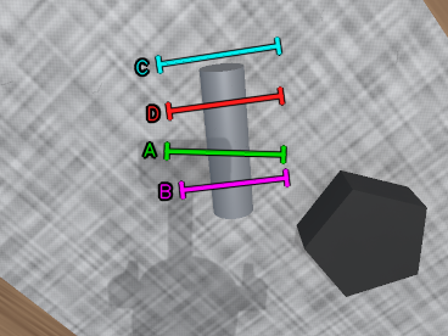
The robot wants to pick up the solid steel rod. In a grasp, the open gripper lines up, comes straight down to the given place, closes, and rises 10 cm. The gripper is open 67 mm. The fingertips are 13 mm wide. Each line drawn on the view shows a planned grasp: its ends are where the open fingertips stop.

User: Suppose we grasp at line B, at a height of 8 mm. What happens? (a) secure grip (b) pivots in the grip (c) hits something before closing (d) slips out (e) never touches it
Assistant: a
